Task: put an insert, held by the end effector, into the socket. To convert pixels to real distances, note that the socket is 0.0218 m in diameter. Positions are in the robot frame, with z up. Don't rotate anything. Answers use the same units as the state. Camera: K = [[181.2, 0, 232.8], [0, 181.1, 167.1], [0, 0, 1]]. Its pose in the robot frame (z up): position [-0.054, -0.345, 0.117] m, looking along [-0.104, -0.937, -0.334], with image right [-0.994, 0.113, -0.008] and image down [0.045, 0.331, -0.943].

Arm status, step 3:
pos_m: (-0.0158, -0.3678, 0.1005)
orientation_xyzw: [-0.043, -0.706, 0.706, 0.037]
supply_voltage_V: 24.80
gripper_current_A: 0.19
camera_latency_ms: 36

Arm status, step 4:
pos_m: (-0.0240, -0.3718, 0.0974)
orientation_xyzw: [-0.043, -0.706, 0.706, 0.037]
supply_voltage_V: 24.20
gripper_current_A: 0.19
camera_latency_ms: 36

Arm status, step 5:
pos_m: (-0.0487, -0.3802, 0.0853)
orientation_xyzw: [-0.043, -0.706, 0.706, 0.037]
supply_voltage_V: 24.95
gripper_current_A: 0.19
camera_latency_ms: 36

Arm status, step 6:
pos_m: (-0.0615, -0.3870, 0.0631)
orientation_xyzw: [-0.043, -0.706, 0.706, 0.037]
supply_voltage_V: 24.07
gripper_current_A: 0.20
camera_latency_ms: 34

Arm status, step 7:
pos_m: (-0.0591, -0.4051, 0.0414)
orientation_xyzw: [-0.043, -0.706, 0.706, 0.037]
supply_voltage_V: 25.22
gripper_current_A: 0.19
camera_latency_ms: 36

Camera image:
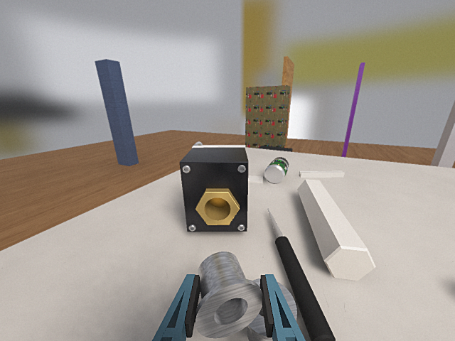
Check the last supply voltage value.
25.22 V
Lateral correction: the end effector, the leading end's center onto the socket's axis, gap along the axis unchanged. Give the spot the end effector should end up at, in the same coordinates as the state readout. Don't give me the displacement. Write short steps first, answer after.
Now at (-0.0591, -0.4051, 0.0414)
Move by (0.0057, -0.0006, -0.0039)
x: -0.0591 + 0.0057 = -0.0534
y: -0.4051 - 0.0006 = -0.4057
z: 0.0414 - 0.0039 = 0.0375
So: (-0.0534, -0.4057, 0.0375)
